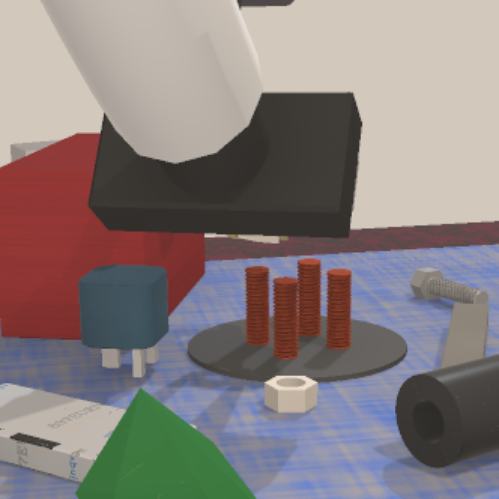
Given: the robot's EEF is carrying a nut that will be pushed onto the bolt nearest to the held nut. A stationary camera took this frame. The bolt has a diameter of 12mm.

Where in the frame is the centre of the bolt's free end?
(257, 268)

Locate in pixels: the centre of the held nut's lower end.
(258, 239)

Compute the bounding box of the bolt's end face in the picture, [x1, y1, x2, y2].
[245, 266, 269, 271]

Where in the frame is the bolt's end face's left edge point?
(245, 268)

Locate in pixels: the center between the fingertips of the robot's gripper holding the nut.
(262, 231)

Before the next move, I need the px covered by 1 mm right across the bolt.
2.1

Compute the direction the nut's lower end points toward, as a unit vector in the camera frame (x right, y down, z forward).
[-0.13, 0.97, 0.19]

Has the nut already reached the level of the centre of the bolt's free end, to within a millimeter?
no

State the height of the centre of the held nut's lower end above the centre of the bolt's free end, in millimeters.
14 mm

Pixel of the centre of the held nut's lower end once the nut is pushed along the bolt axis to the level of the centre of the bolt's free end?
(258, 268)

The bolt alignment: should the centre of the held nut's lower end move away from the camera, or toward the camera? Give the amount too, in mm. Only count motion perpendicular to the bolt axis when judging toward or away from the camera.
Unclear from this view: probably between 5 mm toward and 8 mm away. A closer look or another angle would help.

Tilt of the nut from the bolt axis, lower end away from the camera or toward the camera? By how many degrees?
toward, 7°

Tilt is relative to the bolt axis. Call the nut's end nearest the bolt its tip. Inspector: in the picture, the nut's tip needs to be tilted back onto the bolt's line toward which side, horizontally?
Right

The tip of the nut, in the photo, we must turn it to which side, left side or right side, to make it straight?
right
